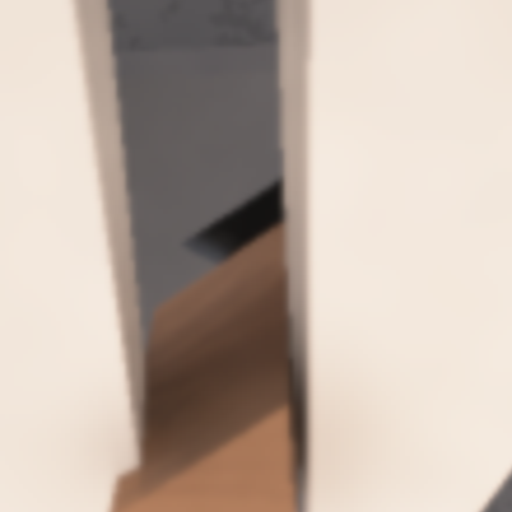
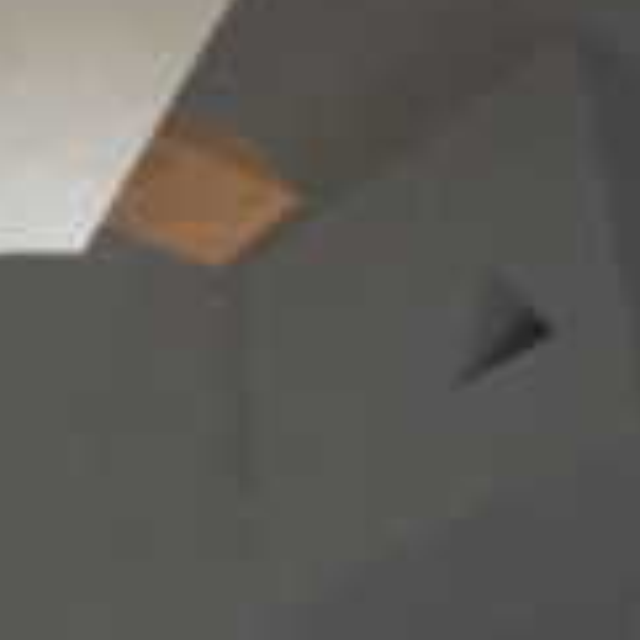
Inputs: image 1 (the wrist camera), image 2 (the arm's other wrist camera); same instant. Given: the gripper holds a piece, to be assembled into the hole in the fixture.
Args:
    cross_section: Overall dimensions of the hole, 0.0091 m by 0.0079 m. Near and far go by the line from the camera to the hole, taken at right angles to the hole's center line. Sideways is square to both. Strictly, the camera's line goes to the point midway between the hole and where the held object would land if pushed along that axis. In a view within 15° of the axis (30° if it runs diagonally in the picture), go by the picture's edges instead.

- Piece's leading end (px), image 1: [246, 302]
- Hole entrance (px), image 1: [265, 240]
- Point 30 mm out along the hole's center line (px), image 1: [262, 344]
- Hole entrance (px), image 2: [498, 330]
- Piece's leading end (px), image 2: [255, 203]
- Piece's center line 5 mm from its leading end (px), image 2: [189, 175]
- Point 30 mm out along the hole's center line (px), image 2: [140, 166]
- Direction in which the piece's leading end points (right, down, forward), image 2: [0.86, 0.29, 0.42]
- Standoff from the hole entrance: 21 mm
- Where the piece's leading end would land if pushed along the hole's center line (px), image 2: [501, 317]
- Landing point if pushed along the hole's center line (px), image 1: [251, 235]
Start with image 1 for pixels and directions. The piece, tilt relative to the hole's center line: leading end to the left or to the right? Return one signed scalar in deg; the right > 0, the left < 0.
0.2
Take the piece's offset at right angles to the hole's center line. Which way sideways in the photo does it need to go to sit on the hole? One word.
right
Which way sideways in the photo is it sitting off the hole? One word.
left
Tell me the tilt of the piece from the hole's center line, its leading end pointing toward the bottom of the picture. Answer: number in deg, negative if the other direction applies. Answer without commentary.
-2.2
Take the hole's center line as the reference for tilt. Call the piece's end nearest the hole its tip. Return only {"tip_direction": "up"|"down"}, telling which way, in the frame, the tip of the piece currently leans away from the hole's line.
{"tip_direction": "up"}
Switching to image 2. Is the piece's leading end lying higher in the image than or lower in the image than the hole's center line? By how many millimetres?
1 mm higher
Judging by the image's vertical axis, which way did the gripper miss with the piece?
Up
